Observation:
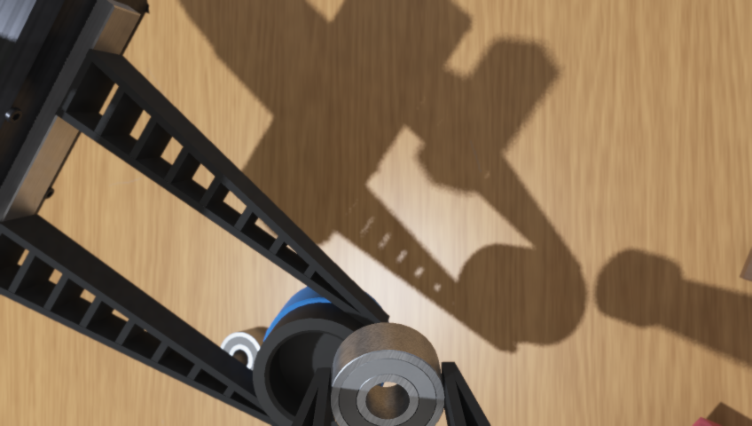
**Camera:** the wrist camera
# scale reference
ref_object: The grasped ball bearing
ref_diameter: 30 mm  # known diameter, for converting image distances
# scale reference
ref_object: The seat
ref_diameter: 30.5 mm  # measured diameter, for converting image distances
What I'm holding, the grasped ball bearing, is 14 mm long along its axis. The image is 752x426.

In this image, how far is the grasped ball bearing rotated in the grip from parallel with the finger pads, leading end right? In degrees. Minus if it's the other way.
0

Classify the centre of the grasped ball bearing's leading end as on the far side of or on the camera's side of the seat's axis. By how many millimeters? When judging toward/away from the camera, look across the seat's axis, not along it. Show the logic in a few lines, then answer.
Leading end at (386, 369), seat at (316, 380)
Gap along the axis ≈ 13.9 mm
Pushed straight in, it lands at (389, 349)
Its miss has a component of 51.0 px towards the camera
Scale that way ≈ 3.03 px/mm
Offset = 51.0 / 3.03 = 16.8 mm
Answer: camera's side, 16.8 mm

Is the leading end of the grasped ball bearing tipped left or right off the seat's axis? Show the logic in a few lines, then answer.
Leading end at (386, 369)
10 mm back along its center line: (387, 391)
If it were straight, that would be at (383, 386)
The difference has a component of 5.2 px right
At about 3.81 px/mm, that's 5.2 / 3.81 = 1.4 mm
Its rear end leans asin(1.4 / 10) = 8° that way, so its leading end points left
Answer: left

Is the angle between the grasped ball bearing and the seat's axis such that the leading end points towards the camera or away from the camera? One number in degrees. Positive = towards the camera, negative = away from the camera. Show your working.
If it were straight, the grasped ball bearing would be seen about 26° from end-on
It's seen about 34° from end-on
Its rear end leans 34 - 26 = 8° away from the camera, so its leading end points towards the camera
Answer: 8

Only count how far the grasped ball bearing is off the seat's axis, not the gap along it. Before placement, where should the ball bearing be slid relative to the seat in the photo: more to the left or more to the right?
It should be slid more to the left.

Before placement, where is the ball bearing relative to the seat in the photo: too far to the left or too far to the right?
It's too far to the right.
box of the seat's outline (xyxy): [268, 333, 364, 425]
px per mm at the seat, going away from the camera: 3.0
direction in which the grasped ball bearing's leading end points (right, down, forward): [-0.01, -0.32, 0.95]
